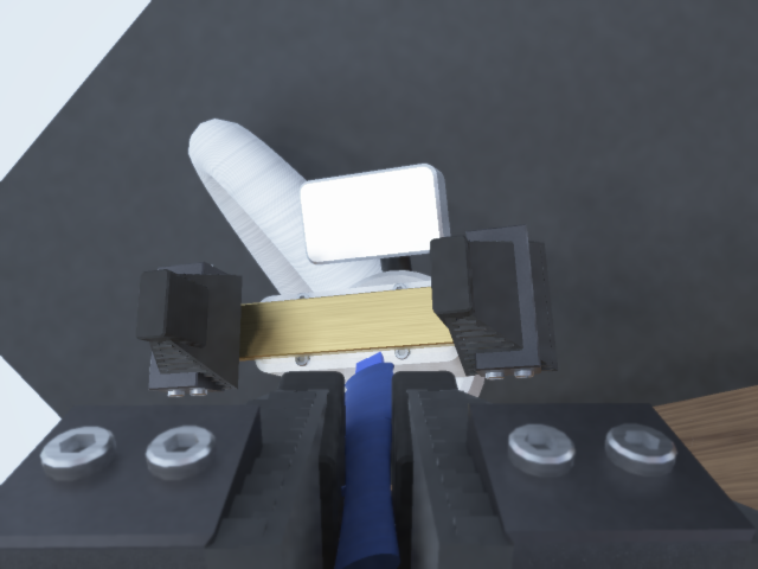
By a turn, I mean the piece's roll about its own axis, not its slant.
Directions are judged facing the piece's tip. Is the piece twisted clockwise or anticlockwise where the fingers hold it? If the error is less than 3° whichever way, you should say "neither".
Clockwise
